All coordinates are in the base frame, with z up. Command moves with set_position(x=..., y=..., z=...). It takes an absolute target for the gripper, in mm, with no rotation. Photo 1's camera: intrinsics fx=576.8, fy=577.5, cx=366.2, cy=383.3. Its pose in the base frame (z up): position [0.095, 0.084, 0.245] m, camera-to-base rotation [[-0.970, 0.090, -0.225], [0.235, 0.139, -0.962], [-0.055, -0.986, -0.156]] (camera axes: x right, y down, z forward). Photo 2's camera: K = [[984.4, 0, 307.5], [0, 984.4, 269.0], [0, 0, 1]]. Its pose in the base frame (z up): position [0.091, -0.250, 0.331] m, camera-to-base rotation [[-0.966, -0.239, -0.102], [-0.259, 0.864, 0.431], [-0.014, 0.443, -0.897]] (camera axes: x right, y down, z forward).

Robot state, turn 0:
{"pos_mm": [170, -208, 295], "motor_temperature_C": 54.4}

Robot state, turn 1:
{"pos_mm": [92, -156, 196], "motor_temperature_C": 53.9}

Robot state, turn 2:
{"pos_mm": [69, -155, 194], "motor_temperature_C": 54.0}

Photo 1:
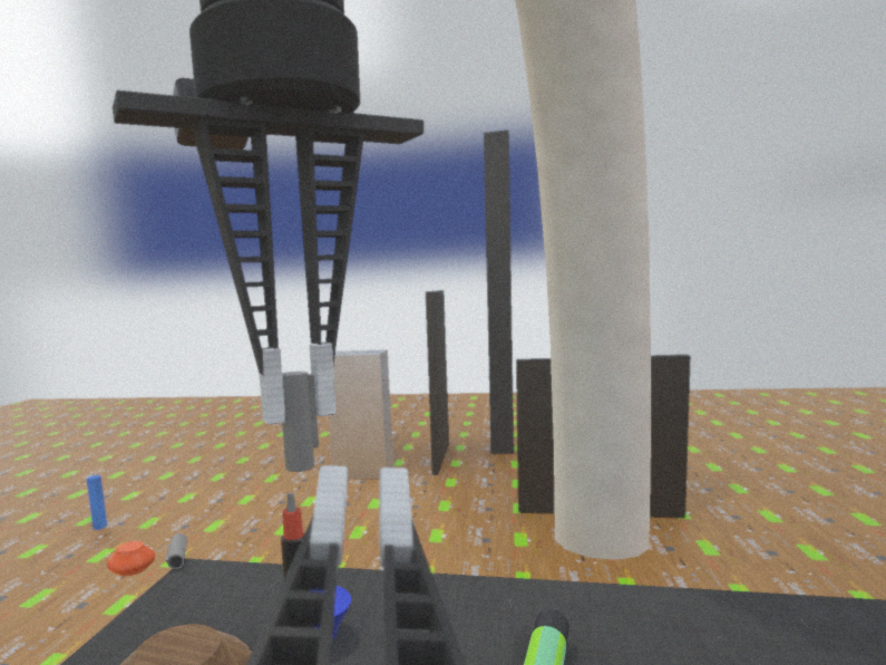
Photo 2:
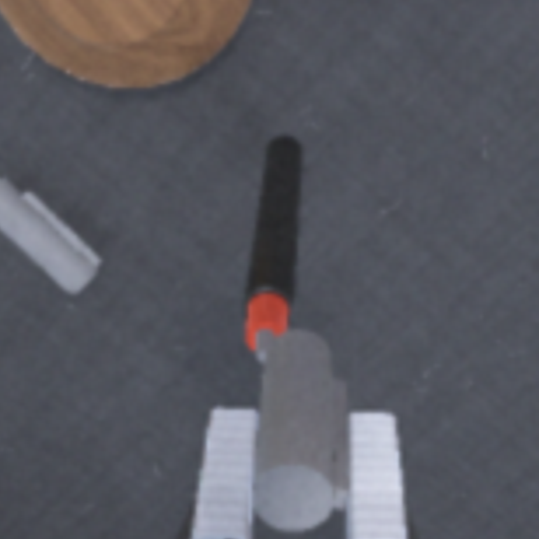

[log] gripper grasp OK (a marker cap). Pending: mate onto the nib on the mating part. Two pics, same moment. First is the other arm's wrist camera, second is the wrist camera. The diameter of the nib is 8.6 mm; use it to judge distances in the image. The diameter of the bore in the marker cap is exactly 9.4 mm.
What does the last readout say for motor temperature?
54.0 C
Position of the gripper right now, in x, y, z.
[69, -155, 194]
